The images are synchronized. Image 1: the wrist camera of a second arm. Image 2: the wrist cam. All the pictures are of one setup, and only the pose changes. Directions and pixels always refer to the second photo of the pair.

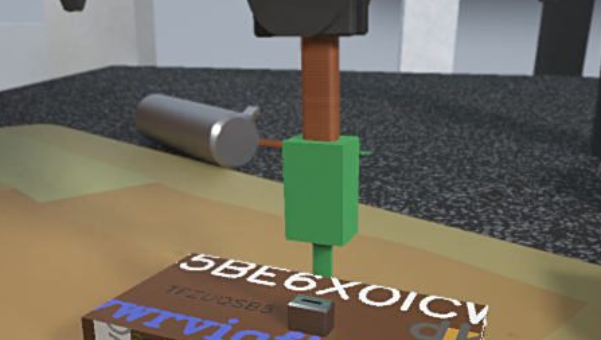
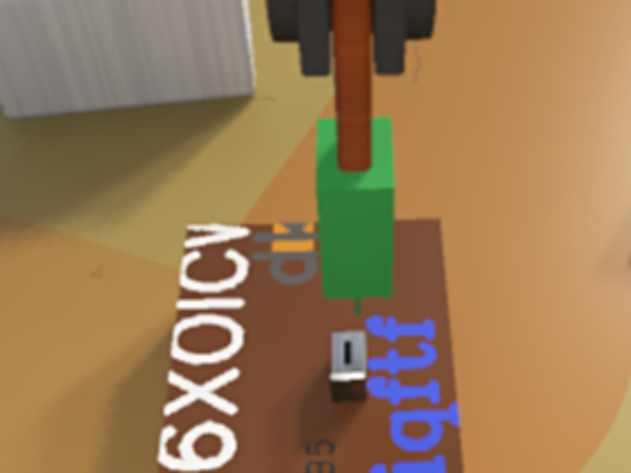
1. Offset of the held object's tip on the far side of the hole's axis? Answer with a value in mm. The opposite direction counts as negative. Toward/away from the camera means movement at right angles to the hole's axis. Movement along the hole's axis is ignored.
2.6

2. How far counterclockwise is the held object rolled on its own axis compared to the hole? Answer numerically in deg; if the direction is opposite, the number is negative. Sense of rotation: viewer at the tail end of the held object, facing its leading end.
0

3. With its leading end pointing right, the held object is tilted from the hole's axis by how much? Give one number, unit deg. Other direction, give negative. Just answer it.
-1

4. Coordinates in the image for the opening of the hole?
(347, 352)

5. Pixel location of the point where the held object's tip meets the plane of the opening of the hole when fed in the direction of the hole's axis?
(359, 336)

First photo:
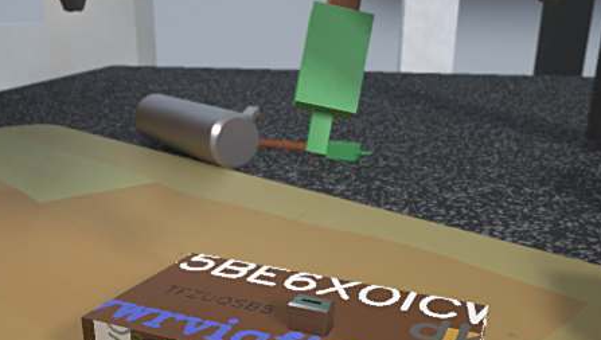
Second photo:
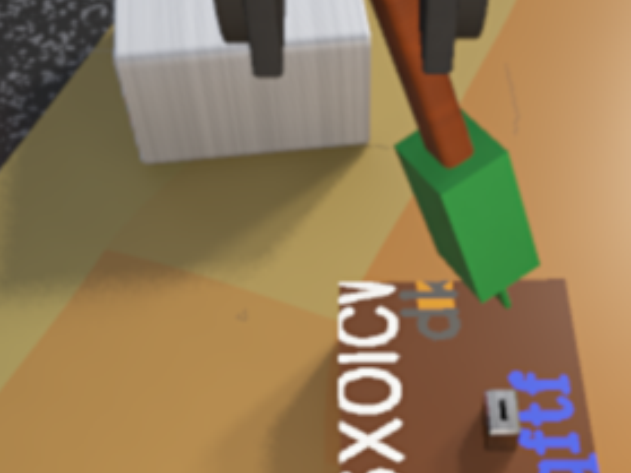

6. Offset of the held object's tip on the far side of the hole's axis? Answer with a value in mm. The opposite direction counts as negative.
-2.2

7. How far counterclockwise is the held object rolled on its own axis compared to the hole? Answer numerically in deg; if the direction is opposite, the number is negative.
26

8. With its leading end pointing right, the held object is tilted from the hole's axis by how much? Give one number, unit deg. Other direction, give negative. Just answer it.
19

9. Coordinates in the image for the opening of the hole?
(502, 410)

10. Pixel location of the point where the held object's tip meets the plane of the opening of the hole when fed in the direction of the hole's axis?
(479, 418)
